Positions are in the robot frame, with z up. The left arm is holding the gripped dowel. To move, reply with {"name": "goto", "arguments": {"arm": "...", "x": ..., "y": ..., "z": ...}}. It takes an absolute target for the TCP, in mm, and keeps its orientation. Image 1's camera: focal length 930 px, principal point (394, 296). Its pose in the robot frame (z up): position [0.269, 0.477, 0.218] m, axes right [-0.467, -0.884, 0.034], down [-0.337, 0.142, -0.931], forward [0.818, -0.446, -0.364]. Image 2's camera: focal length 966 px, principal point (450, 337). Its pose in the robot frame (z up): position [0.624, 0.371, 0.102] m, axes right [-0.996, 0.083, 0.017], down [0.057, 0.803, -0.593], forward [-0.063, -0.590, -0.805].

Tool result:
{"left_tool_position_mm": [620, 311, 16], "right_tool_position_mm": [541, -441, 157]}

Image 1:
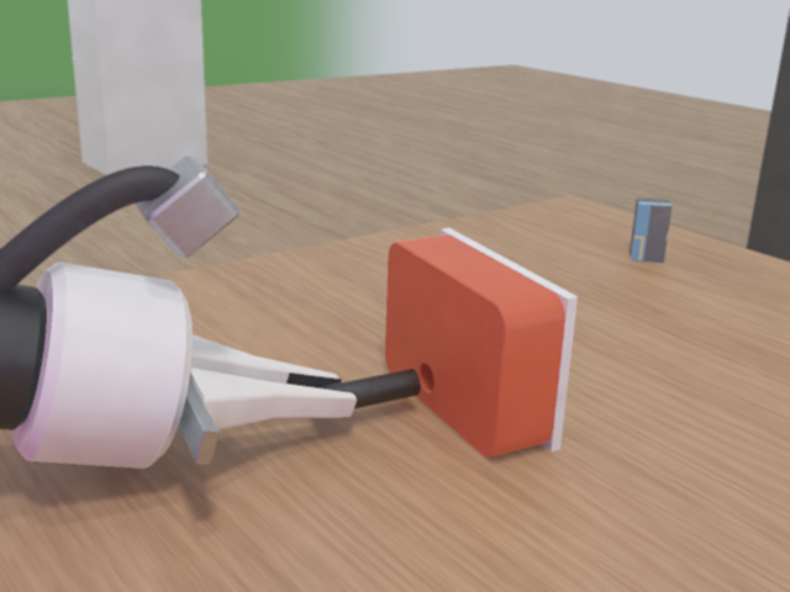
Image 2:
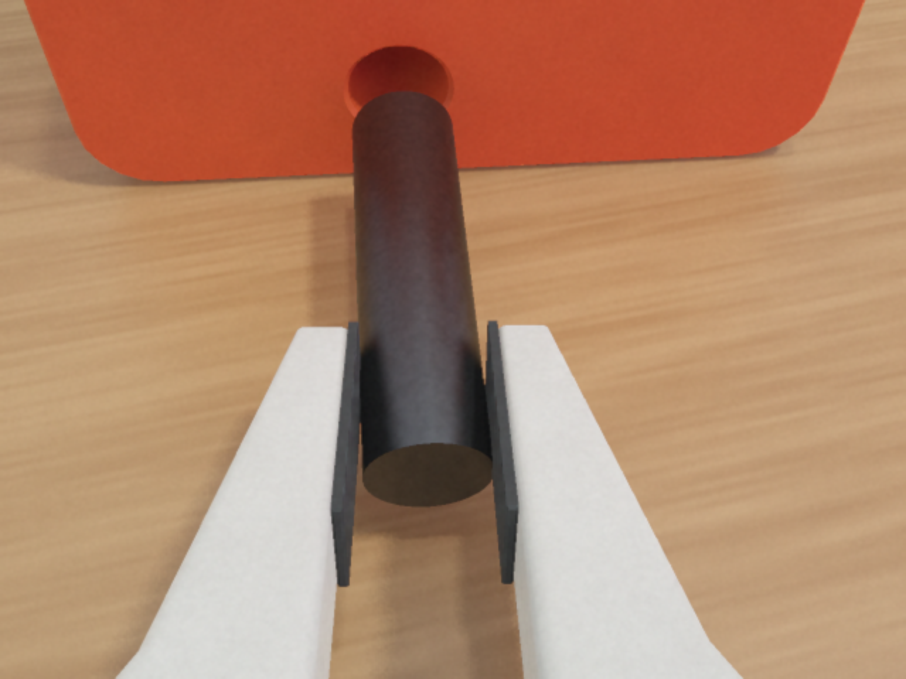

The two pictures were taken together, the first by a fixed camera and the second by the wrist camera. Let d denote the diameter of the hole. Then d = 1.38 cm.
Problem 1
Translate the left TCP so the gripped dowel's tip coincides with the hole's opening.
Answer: {"name": "goto", "arguments": {"arm": "left", "x": 620, "y": 304, "z": 17}}
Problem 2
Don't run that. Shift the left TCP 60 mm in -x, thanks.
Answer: {"name": "goto", "arguments": {"arm": "left", "x": 560, "y": 311, "z": 16}}
